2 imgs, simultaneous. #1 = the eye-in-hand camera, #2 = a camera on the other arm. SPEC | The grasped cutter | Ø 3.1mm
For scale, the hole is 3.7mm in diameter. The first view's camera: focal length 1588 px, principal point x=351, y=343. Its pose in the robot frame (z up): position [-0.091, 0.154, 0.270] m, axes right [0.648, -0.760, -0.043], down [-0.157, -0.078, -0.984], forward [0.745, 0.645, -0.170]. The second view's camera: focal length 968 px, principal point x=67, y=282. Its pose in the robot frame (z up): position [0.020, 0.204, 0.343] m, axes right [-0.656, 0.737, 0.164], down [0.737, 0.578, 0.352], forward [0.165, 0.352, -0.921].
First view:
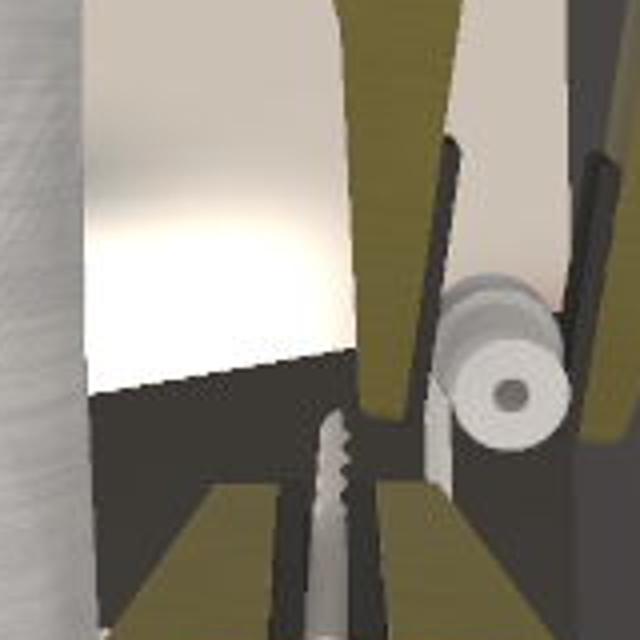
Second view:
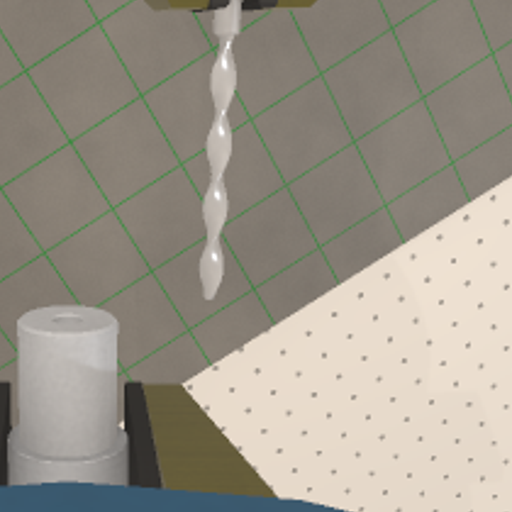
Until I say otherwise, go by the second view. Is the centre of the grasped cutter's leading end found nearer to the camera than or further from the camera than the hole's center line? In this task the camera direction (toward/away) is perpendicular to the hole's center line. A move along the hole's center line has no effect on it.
Further
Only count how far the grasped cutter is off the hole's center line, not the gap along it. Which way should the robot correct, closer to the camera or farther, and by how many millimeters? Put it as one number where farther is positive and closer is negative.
-6.0 mm
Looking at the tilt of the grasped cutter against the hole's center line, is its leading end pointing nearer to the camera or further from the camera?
Further
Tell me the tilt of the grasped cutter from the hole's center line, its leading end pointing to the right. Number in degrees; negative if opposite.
-1
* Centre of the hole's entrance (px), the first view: x=511, y=396
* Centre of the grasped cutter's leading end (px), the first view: x=335, y=423
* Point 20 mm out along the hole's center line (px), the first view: x=535, y=462
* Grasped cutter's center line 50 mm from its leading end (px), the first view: x=326, y=611
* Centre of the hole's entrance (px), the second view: x=67, y=318
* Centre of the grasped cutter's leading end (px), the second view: x=209, y=296
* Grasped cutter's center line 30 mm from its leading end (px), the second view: x=225, y=52
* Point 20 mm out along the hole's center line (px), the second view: x=67, y=154
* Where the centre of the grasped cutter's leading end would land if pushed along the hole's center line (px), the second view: x=208, y=307
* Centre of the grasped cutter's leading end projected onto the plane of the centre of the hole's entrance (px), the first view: x=335, y=419
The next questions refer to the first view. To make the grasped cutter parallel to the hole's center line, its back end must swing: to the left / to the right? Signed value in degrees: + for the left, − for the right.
0
